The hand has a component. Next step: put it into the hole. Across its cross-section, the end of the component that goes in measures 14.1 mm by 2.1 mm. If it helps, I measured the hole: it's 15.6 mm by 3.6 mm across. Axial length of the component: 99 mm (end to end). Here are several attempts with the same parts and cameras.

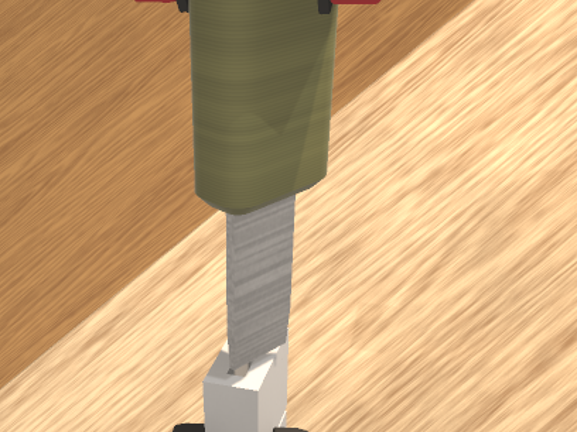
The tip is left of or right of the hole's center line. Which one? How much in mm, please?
right, 2.1 mm
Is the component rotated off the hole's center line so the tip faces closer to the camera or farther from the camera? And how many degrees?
0 deg
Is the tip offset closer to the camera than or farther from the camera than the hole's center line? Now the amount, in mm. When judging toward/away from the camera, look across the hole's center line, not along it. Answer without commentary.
closer, 4.6 mm
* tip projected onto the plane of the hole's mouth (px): [258, 366]
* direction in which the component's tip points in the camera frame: [0.03, 0.80, 0.59]
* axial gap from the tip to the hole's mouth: 2.6 mm

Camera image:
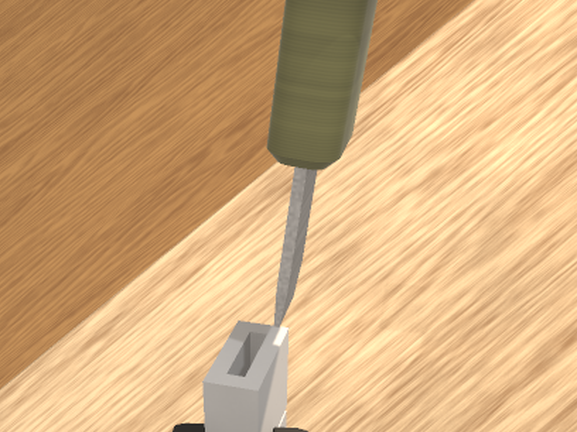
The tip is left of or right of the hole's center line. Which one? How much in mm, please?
right, 7.0 mm
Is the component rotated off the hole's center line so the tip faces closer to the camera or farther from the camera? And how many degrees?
closer, 2 deg
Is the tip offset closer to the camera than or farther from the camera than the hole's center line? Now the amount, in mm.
farther, 7.5 mm
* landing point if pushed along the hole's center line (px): [283, 333]
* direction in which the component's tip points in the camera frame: [-0.08, 0.82, 0.57]
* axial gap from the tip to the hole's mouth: 5.0 mm

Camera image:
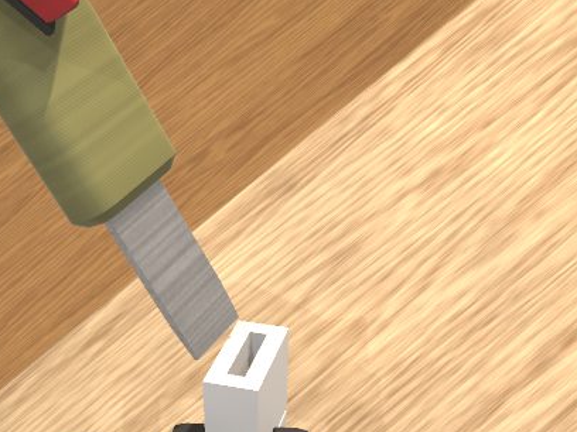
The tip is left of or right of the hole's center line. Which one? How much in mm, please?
left, 5.8 mm
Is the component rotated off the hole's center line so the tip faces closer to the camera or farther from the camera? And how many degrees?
closer, 7 deg
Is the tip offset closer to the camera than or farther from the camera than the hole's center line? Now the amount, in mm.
farther, 1.6 mm
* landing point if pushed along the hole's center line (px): [217, 349]
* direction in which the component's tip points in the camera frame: [0.50, 0.76, 0.41]
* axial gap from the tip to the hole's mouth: 2.6 mm

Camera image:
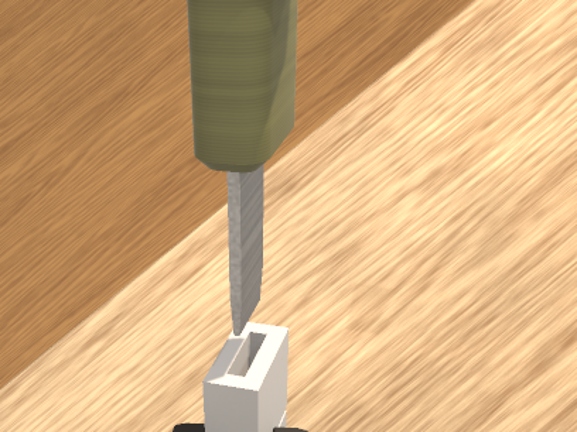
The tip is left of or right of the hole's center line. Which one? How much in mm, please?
0.0 mm
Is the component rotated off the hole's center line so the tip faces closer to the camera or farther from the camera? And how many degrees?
0 deg
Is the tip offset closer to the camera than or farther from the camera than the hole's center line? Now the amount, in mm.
0.0 mm
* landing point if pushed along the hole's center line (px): [247, 353]
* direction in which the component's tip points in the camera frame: [0.05, 0.80, 0.59]
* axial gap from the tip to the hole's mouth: 8.2 mm

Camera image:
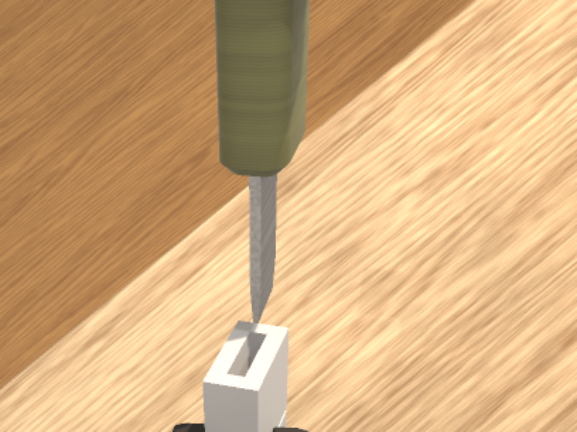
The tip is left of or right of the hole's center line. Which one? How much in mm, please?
right, 3.1 mm
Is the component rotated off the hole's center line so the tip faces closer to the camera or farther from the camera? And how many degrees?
farther, 2 deg
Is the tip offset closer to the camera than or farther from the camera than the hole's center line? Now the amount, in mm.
farther, 14.0 mm
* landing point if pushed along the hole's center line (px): [263, 316]
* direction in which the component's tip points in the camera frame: [0.05, 0.79, 0.62]
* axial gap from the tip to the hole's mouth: 2.6 mm
